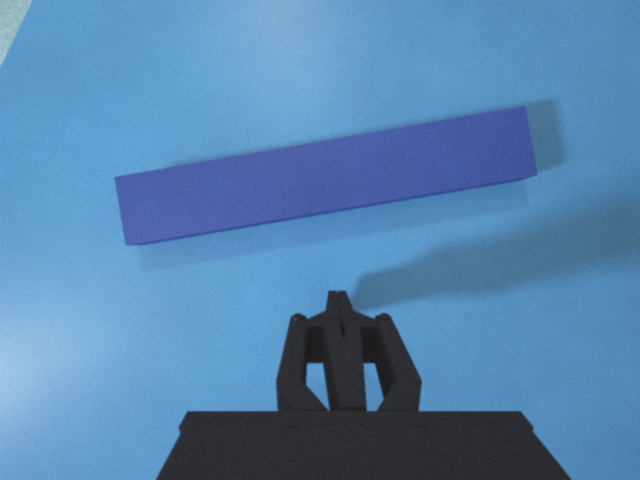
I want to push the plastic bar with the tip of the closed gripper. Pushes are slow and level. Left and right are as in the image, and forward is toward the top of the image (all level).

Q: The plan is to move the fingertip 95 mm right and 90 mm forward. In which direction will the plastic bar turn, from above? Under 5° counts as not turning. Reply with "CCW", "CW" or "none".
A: CCW
